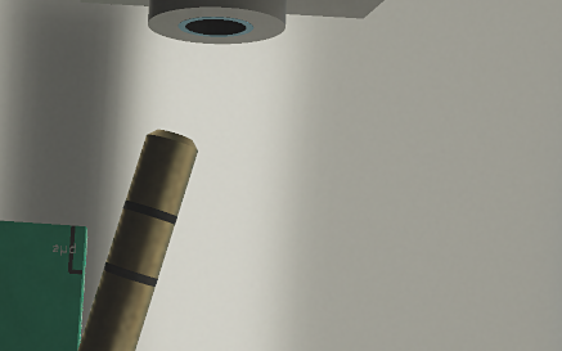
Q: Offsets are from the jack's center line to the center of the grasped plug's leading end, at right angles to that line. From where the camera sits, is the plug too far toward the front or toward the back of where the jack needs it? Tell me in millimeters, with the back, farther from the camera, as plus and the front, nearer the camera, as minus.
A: +2.1 mm
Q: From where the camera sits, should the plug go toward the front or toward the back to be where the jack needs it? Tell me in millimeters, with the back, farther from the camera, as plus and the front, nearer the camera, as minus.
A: -2.1 mm
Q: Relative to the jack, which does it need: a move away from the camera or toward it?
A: toward
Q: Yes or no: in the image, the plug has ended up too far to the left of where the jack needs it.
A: Yes
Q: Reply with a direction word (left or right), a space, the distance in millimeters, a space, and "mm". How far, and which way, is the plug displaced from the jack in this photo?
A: left 4.0 mm
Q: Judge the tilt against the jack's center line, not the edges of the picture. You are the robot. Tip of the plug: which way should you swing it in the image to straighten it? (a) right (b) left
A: b
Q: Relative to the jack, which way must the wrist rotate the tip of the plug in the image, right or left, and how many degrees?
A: Left, 14 degrees
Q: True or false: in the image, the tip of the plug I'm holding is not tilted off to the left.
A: True
